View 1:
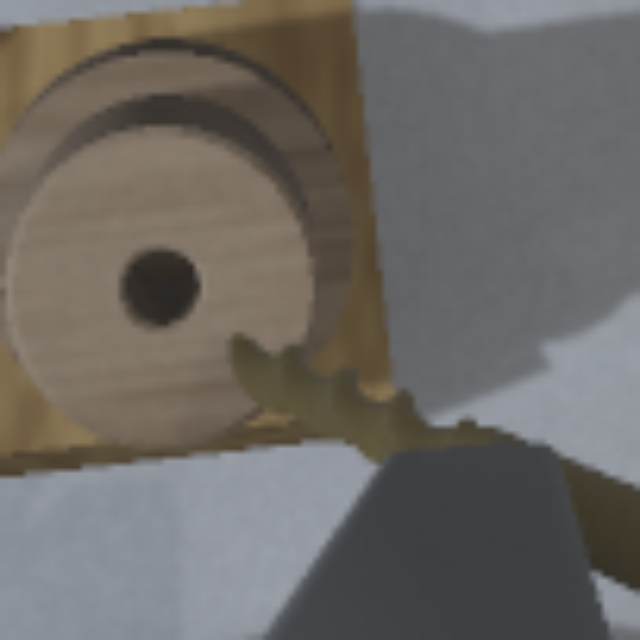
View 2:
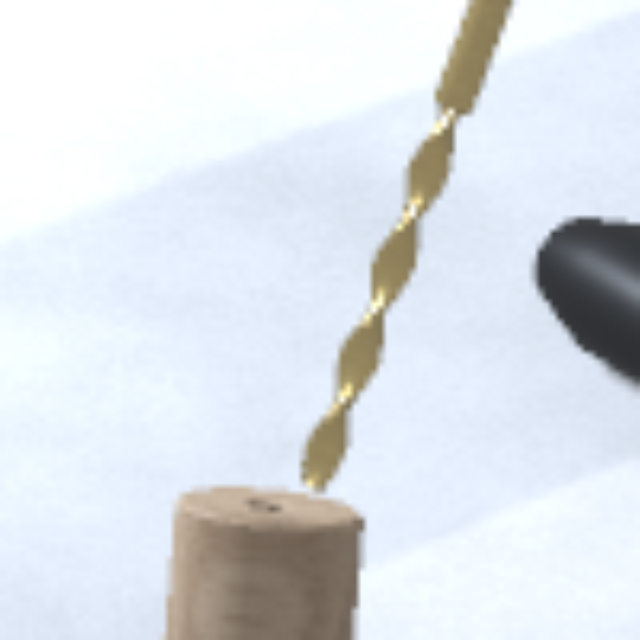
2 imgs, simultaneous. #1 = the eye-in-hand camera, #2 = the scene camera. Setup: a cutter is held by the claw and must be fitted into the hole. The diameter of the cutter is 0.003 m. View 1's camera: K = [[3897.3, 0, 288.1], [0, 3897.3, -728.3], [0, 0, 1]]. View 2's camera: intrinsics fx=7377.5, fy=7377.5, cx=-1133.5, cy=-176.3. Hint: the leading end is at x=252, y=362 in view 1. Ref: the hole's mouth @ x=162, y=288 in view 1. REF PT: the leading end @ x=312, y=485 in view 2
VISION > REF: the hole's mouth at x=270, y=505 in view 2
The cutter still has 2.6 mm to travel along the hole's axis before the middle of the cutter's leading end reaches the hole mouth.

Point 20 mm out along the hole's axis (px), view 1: x=158, y=362
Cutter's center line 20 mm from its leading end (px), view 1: x=392, y=427
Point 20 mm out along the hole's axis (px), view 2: x=291, y=244
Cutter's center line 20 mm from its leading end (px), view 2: x=403, y=239
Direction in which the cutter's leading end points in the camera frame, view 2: [-0.30, 0.93, 0.20]
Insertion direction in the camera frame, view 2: [-0.06, 0.99, 0.11]
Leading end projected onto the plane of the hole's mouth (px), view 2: x=309, y=519
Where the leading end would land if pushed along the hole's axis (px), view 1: x=251, y=353
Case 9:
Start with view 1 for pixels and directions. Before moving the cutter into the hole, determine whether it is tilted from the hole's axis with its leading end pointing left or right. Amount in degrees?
15° left
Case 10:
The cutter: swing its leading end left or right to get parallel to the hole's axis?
Right
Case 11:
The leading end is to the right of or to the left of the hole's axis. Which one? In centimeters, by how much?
0.39 cm right
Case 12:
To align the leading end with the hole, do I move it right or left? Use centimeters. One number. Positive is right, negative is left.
-0.39
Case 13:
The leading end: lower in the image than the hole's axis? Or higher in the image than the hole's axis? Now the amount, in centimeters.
0.28 cm lower
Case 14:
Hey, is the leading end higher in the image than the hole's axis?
No
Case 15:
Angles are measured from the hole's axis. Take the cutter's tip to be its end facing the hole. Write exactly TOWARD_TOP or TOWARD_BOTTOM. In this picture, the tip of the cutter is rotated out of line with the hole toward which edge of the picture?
TOWARD_BOTTOM
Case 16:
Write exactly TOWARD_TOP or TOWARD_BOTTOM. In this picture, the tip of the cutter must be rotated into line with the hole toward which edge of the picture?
TOWARD_TOP
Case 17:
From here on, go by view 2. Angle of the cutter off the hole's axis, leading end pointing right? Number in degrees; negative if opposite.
-15
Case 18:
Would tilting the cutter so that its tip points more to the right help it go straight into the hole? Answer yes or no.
yes
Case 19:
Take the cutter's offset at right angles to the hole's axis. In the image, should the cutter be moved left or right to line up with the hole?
Left
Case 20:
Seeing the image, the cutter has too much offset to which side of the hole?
The right
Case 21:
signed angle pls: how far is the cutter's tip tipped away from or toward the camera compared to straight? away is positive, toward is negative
+2°
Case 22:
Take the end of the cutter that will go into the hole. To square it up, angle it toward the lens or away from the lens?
Toward the lens
